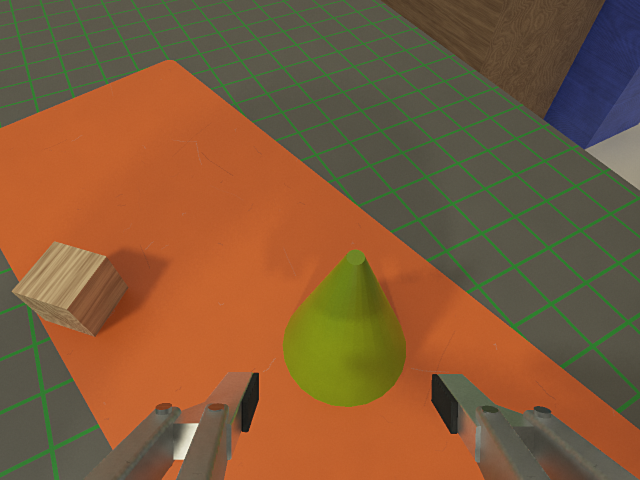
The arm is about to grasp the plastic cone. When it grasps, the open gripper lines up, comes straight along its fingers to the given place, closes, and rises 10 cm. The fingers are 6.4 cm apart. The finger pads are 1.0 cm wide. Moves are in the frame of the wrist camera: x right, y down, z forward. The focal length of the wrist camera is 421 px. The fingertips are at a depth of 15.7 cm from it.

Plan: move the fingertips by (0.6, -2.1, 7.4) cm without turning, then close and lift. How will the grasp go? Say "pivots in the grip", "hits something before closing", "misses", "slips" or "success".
success
